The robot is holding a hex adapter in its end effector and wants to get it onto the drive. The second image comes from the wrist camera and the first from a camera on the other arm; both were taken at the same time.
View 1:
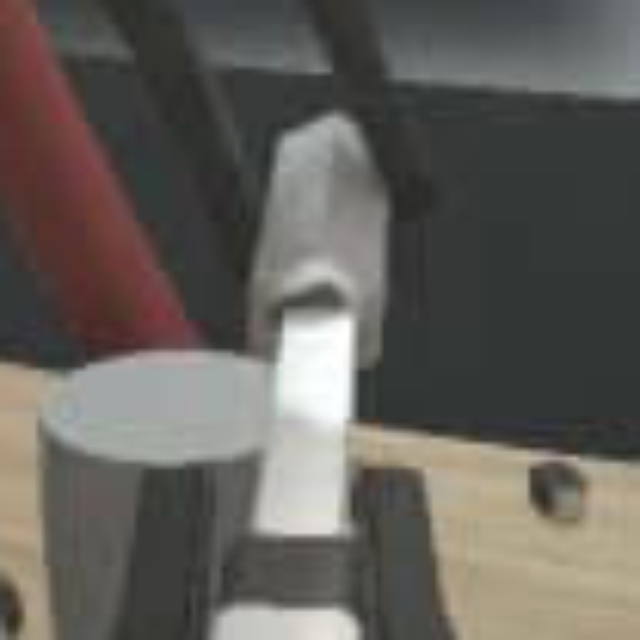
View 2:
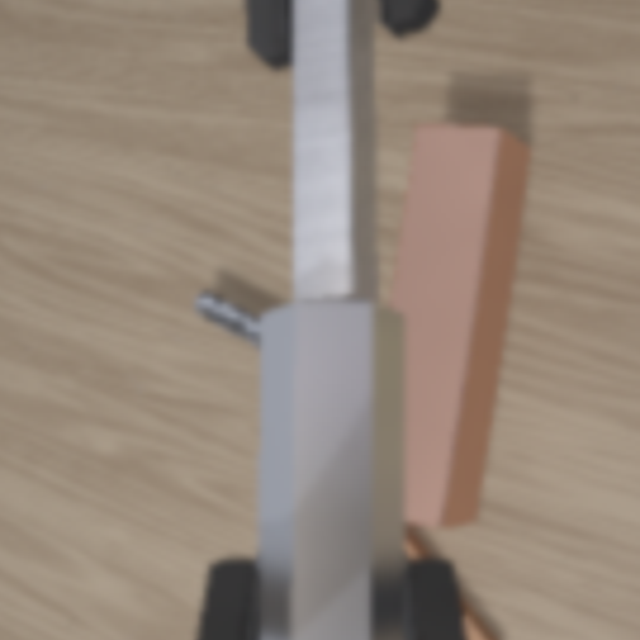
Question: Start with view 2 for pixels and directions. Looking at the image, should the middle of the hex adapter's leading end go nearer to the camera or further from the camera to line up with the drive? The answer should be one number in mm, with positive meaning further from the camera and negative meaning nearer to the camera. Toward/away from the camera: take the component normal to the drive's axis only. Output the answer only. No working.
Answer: 1
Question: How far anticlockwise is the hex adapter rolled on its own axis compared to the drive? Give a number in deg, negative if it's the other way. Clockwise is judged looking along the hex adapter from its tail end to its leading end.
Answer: -27.5
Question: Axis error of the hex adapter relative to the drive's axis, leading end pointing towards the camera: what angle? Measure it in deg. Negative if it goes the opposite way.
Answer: -0.3
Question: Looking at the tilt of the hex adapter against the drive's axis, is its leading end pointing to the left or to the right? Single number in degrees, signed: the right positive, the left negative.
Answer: 0.4
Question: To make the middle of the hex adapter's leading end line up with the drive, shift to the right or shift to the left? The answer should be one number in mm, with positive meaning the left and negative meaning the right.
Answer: 0
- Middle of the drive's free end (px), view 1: (319, 343)
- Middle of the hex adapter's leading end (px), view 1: (315, 323)
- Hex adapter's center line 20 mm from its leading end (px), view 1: (325, 235)
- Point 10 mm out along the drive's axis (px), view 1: (324, 296)
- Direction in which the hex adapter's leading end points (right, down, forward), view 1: [-0.07, 0.26, -0.96]
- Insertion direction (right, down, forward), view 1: [-0.06, 0.26, -0.96]
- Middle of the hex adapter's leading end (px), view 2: (333, 312)
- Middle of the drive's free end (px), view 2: (336, 303)
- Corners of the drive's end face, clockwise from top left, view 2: (291, 300), (351, 294), (380, 305), (322, 311)
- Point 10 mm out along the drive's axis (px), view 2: (336, 407)
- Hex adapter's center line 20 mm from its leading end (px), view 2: (332, 524)
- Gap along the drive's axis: 1 mm
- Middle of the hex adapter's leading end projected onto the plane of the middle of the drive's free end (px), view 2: (333, 300)
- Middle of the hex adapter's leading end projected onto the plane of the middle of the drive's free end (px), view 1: (314, 328)
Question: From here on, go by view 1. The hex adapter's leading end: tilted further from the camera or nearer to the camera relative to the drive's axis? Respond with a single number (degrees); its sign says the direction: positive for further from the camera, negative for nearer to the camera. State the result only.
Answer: 0.5
